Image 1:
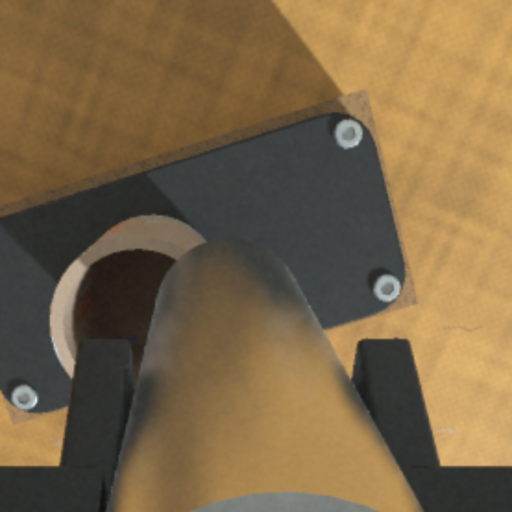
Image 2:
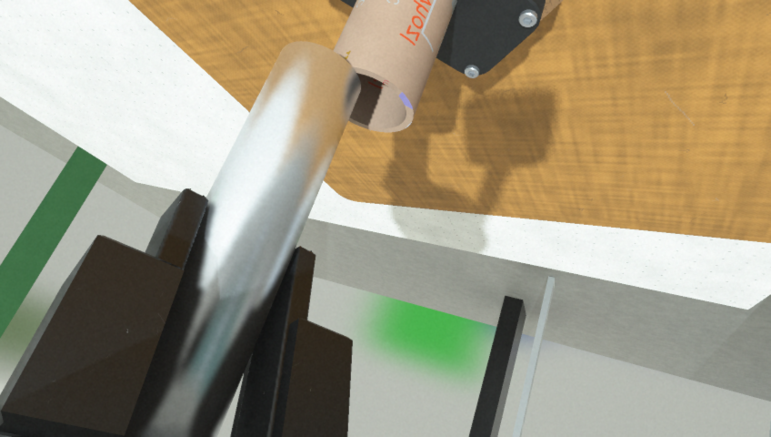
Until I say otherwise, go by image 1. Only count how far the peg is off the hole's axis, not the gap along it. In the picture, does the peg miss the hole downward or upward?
It misses upward in the picture.

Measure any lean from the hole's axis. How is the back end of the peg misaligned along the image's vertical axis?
Tilted down

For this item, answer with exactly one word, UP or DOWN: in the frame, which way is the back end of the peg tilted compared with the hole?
DOWN

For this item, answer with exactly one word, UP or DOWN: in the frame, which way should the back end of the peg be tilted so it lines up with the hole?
UP

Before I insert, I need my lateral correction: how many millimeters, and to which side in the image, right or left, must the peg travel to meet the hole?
16 mm, left
